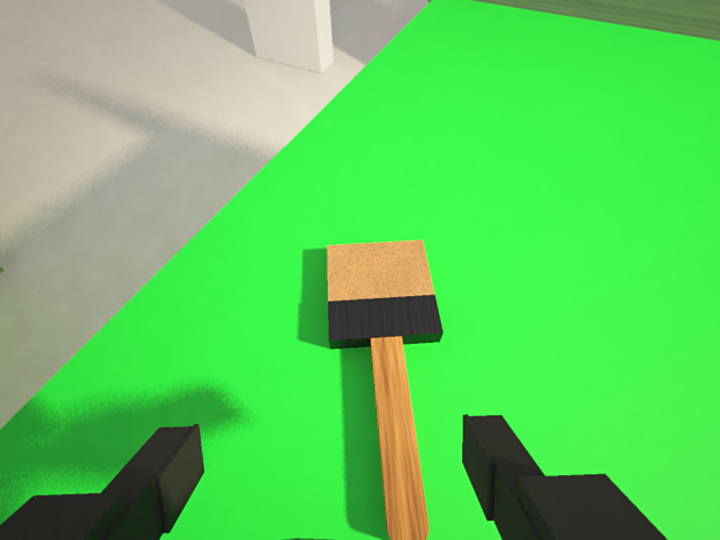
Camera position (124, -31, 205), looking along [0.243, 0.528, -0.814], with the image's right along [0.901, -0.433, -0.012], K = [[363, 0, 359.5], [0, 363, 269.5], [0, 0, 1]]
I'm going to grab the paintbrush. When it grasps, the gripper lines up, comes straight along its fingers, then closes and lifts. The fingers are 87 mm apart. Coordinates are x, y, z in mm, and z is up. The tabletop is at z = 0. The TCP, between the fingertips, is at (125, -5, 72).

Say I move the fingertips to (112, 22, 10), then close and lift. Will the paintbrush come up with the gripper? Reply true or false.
false

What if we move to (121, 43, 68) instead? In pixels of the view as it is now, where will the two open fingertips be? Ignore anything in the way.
(173, 338) and (384, 331)
